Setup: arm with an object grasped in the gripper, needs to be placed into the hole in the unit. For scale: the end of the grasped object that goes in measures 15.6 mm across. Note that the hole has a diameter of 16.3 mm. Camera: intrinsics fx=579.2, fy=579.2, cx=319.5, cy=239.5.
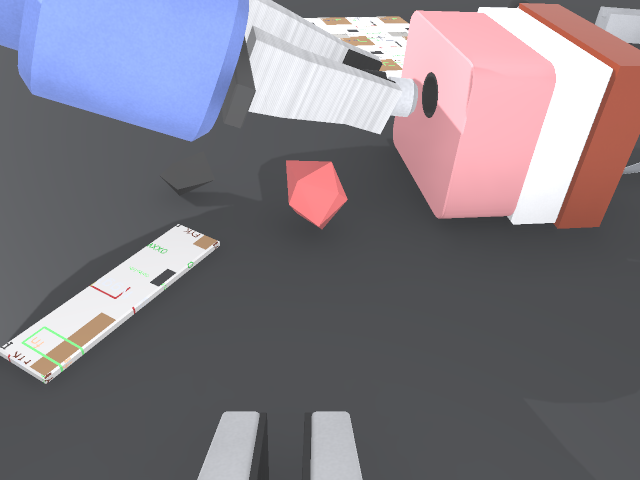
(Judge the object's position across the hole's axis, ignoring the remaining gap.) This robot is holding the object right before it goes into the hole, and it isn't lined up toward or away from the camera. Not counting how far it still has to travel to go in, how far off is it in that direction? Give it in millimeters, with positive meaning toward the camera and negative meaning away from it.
+3.2 mm
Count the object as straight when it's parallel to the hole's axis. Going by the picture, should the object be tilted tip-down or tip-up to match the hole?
tip-up
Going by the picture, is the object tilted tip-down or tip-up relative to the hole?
tip-down
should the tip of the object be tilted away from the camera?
yes
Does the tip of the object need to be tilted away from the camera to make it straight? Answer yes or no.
yes
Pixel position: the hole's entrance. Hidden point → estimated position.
(429, 95)
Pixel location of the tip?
(414, 98)
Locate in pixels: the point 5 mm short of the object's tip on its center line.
(402, 97)
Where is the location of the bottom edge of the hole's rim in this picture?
(428, 114)
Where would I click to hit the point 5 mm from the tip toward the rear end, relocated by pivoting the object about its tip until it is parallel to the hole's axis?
(402, 98)
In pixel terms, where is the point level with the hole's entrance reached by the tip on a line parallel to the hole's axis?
(432, 98)
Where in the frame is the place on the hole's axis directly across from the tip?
(411, 95)
